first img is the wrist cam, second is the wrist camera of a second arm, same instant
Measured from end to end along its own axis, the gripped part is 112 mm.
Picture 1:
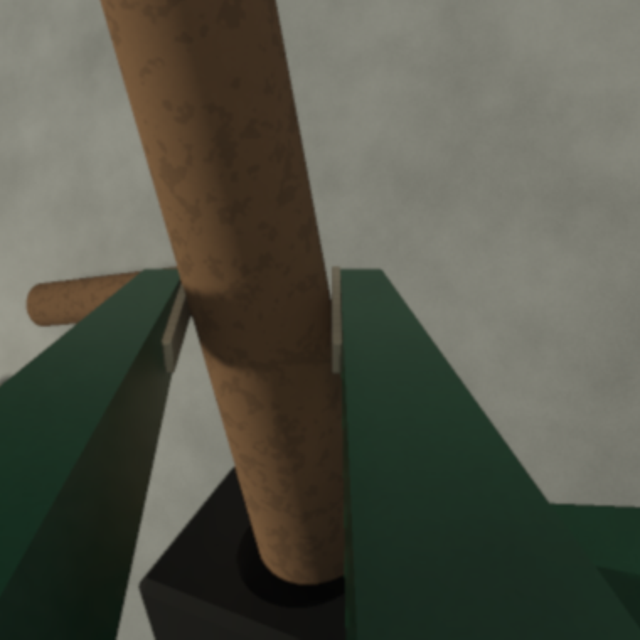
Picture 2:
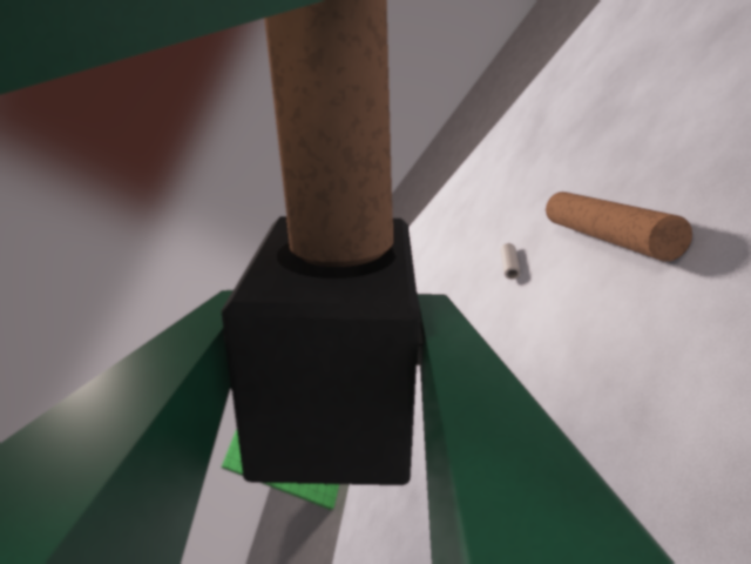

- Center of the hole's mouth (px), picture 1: [304, 547]
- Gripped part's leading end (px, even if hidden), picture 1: [317, 539]
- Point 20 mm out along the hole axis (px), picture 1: [290, 468]
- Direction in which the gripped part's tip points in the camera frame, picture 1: [0.16, 0.88, 0.45]
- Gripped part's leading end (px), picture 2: [342, 250]
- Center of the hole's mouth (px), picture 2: [336, 253]
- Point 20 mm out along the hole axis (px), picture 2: [334, 162]
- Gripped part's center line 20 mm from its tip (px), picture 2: [335, 157]
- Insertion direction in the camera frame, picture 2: [-0.01, 0.90, 0.43]
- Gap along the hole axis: 1.6 mm
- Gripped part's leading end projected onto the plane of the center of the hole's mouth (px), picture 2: [342, 257]
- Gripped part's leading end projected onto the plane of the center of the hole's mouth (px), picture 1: [318, 545]
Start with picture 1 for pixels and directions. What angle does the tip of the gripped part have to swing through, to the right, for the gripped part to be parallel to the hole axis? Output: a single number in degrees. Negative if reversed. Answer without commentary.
-3
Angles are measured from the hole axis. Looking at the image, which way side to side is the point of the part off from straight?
Right
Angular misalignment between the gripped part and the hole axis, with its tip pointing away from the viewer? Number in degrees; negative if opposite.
+2
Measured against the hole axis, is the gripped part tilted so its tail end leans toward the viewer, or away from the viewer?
Toward
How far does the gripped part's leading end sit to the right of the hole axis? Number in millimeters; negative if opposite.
+2.7
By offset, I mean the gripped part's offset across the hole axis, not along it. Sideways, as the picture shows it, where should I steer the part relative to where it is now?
Further left
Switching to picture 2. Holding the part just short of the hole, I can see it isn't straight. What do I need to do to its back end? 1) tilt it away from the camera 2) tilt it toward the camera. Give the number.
2
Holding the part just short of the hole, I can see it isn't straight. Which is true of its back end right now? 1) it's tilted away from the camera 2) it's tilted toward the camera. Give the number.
1
